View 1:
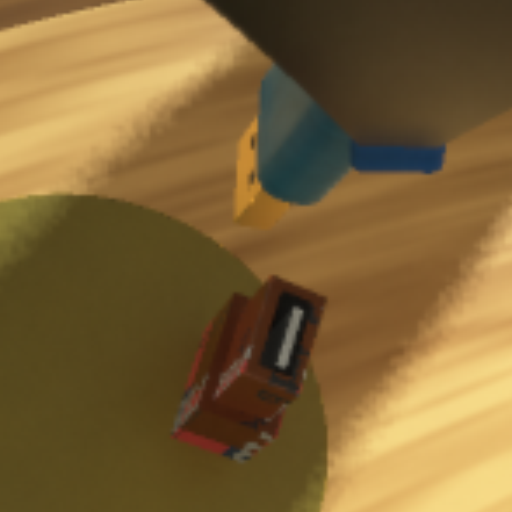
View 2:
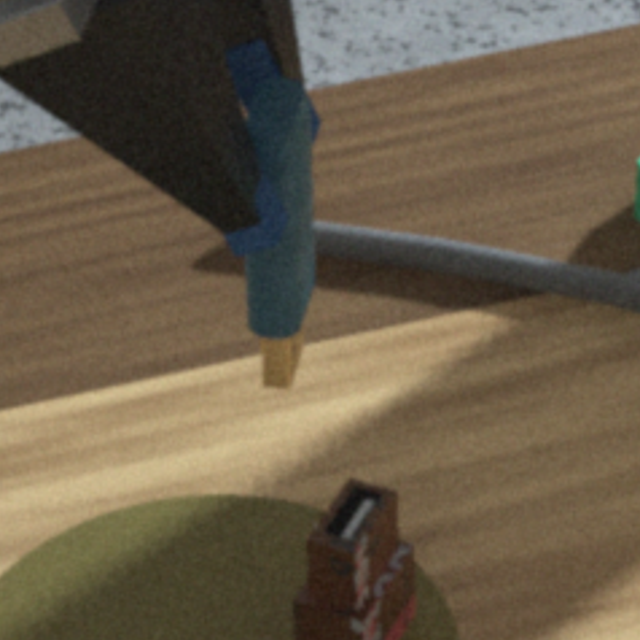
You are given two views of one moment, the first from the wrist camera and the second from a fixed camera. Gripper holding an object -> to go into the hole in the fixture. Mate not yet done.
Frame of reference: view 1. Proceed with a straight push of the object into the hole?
Not yet. Roll the object 15° clockwise, as seen from its rear end. Move the object 12 mm right and 10 mm down in the image. Then guide it straight in.
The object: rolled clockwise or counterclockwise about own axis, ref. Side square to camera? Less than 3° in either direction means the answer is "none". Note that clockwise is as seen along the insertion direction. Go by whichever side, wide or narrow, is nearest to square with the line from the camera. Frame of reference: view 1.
counterclockwise
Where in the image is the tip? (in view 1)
(253, 185)
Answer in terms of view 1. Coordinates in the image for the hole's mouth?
(286, 333)
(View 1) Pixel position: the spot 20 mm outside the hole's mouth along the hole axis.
(345, 276)
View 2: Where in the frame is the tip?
(283, 365)
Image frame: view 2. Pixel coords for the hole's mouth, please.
(352, 513)
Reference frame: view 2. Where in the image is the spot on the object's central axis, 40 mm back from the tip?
(276, 155)
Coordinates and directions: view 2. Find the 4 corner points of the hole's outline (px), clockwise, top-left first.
(354, 486), (382, 493), (350, 541), (322, 532)
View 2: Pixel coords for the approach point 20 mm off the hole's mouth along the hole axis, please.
(349, 416)
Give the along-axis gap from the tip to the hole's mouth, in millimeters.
21 mm
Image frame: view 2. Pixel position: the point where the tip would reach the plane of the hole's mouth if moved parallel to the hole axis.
(289, 467)
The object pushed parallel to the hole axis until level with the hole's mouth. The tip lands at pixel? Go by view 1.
(203, 258)
